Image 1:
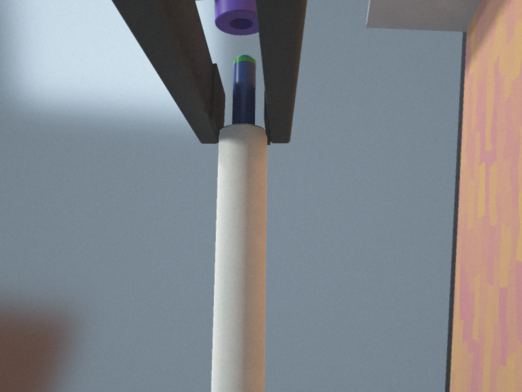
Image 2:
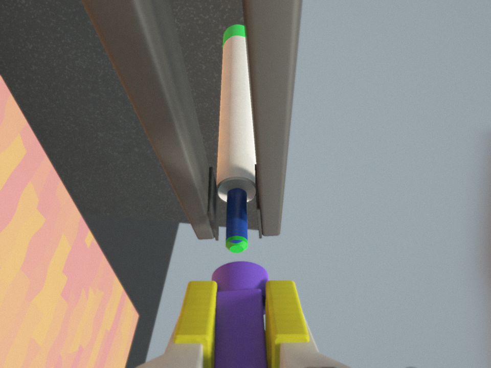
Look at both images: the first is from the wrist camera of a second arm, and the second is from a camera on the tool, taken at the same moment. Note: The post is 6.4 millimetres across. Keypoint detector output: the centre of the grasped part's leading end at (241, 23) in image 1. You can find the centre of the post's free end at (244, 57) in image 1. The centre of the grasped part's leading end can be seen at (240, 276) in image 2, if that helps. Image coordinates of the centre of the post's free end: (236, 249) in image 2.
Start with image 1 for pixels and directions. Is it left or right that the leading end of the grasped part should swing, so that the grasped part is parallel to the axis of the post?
left
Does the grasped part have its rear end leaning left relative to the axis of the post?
yes
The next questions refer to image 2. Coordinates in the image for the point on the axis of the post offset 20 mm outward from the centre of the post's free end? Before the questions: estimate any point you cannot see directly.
(236, 317)
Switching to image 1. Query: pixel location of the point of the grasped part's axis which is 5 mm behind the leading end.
(240, 7)
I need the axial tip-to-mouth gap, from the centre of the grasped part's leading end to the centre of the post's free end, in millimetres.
9.5 mm
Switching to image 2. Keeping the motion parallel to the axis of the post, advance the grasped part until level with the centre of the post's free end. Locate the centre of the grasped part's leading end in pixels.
(239, 246)
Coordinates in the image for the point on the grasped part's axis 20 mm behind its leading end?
(242, 352)
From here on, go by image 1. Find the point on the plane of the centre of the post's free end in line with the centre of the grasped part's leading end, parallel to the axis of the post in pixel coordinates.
(240, 55)
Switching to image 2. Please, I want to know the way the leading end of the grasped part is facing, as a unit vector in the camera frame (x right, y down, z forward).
[-0.04, -0.70, 0.71]
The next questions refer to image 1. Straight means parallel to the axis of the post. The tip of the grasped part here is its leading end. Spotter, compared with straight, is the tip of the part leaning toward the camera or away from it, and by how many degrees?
Away from the camera, 4°
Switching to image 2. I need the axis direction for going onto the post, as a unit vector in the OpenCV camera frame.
[-0.01, -0.75, 0.66]
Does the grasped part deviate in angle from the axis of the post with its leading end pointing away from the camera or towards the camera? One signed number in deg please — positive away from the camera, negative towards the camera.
4
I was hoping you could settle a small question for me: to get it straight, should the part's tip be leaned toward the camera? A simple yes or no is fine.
Yes
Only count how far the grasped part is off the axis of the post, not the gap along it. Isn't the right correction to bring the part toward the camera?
No
